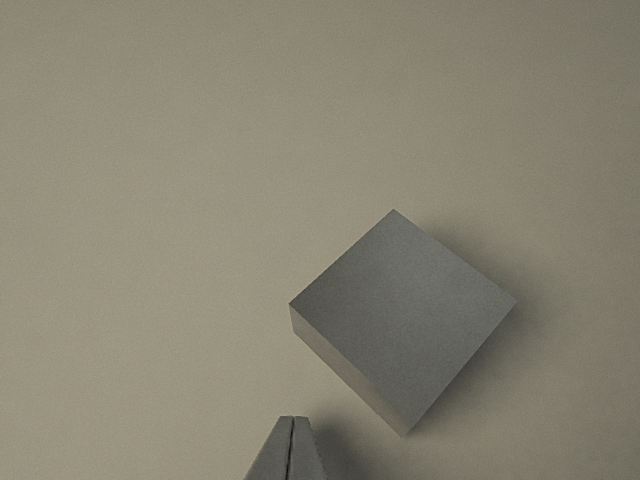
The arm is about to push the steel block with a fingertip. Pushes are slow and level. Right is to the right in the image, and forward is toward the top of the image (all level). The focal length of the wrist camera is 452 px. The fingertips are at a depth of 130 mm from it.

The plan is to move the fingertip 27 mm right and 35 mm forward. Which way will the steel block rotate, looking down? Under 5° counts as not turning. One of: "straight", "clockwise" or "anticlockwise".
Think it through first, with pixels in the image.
The push goes from [294, 426] to [378, 311].
In the image, it goes mostly up.
The center of mass is at [397, 317]. Projected to the push's height, it's at [396, 321].
The push's line passes left of the center of mass.
Pushing up, left of the center of mass, turns it clockwise.
Answer: clockwise

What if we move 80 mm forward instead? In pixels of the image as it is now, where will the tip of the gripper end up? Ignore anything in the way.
[300, 201]
